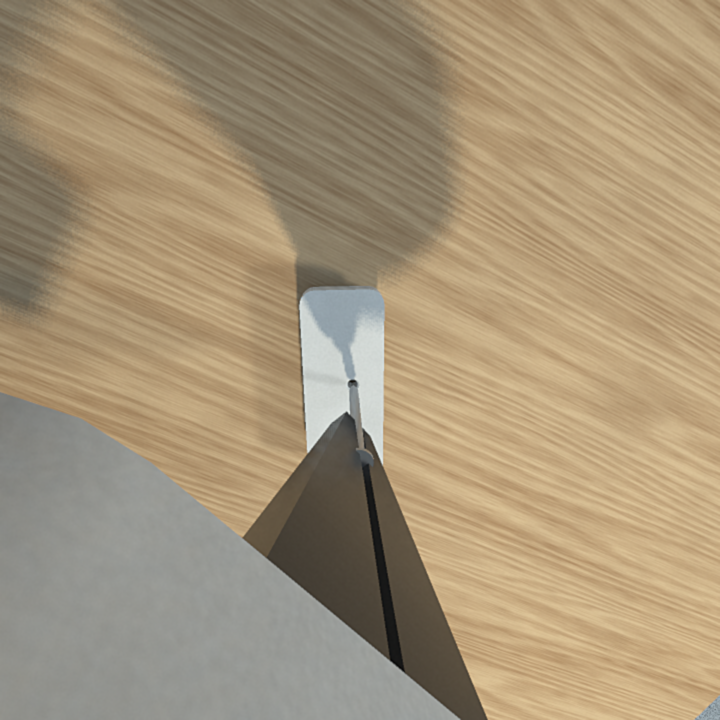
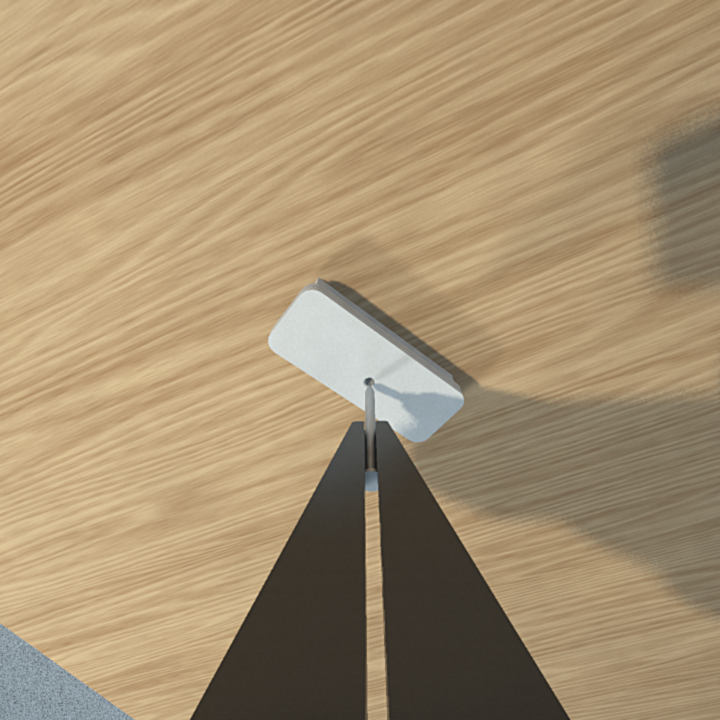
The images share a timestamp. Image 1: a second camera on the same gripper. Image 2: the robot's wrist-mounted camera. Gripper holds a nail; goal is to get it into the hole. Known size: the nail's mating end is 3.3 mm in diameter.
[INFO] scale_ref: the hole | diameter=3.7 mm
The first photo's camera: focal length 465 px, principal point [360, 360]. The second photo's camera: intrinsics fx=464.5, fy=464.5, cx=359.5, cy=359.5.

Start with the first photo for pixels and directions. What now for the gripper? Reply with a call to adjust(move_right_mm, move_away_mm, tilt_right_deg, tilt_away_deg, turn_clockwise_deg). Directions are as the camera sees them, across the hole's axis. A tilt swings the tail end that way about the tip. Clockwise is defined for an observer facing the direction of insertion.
adjust(-0.2, 0.1, 0, 0, 0)
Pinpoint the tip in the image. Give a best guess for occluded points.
[353, 385]
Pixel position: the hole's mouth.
[352, 384]
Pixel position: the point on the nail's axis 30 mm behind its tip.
[356, 426]
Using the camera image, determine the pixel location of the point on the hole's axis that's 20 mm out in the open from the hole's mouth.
[354, 409]
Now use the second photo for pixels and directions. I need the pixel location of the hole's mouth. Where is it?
[369, 382]
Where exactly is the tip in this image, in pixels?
[369, 384]
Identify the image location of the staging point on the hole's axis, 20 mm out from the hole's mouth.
[370, 415]
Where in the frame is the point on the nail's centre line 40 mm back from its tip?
[370, 459]
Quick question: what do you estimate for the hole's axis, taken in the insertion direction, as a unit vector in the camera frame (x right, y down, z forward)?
[0.01, -0.49, 0.87]
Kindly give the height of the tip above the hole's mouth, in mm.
1.1 mm
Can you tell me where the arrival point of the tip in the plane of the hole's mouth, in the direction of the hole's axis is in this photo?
[369, 383]
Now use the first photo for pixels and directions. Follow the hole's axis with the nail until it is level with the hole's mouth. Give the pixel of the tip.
[353, 384]
